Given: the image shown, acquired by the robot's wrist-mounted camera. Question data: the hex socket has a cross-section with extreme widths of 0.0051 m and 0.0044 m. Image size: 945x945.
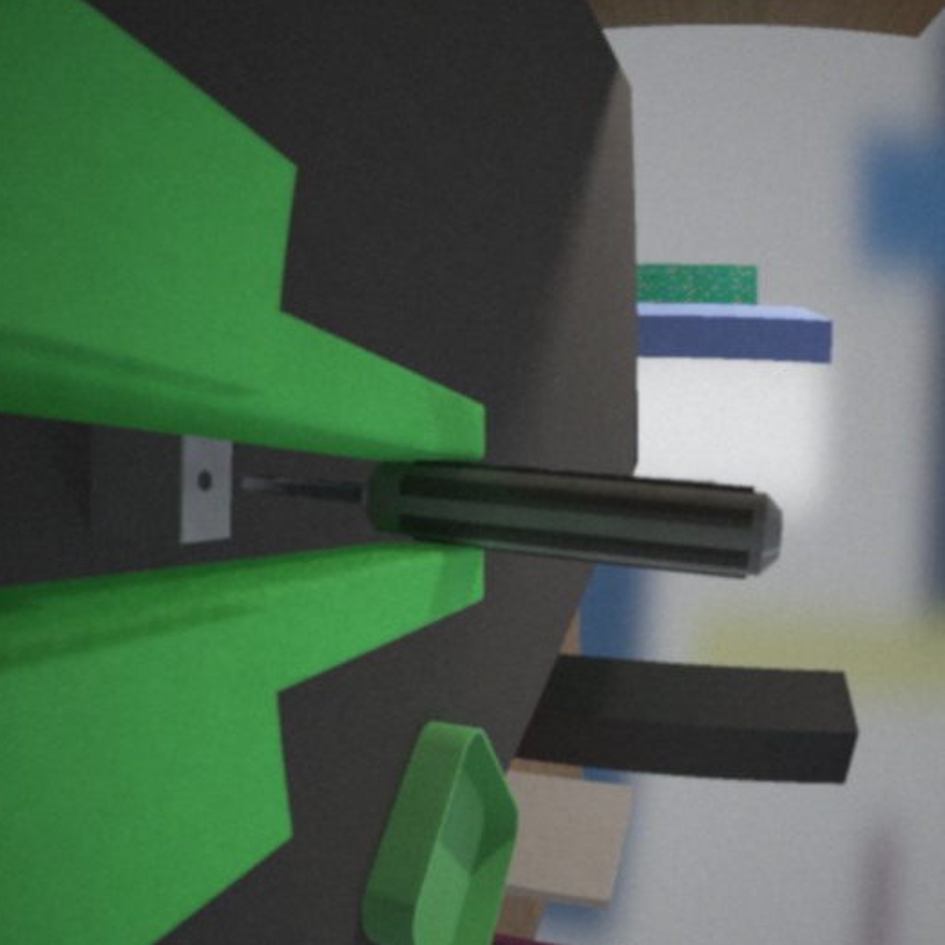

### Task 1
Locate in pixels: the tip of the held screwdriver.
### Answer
[246, 481]
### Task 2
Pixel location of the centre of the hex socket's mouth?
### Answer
[205, 480]
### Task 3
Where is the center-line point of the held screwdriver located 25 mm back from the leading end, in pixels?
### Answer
[335, 491]
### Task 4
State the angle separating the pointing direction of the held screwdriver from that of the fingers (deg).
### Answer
85°
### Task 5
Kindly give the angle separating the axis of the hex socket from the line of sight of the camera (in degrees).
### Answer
46°
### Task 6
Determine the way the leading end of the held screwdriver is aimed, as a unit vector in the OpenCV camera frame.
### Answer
[-0.96, -0.09, 0.26]
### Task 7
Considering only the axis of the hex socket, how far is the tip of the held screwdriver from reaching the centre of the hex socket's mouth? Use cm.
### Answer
0.66 cm
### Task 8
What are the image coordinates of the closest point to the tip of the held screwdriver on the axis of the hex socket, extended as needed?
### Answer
[227, 481]
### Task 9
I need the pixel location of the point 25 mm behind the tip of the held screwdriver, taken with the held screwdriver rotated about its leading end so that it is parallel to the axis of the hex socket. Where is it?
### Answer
[339, 485]
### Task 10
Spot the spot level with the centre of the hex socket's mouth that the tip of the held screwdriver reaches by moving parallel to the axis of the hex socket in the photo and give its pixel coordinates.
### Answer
[225, 481]
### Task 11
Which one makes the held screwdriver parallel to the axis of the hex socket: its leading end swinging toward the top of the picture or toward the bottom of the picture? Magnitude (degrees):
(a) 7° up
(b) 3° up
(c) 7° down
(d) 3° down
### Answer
d
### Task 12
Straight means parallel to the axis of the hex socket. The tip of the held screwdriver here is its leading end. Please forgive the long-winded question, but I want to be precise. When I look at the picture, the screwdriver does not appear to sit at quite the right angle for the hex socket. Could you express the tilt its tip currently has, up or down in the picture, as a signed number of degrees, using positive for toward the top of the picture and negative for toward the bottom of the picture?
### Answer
+3°
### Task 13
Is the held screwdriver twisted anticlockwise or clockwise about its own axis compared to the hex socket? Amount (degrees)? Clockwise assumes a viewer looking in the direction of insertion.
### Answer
Hard to tell from this view: somewhere between 14° clockwise and 19° anticlockwise. A closer look or another angle would help.
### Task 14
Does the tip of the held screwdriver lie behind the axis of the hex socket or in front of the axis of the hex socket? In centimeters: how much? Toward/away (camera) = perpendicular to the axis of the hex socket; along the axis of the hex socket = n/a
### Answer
behind, 0.67 cm
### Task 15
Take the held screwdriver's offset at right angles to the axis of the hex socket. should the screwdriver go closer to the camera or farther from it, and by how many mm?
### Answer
closer to the camera, 6.7 mm
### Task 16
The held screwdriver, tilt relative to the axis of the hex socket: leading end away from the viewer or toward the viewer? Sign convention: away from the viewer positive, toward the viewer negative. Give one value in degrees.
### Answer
+3
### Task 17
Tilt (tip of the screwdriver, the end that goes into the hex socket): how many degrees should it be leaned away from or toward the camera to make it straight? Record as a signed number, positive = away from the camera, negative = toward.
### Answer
-3°
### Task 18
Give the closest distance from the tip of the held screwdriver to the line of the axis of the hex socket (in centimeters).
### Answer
0.67 cm
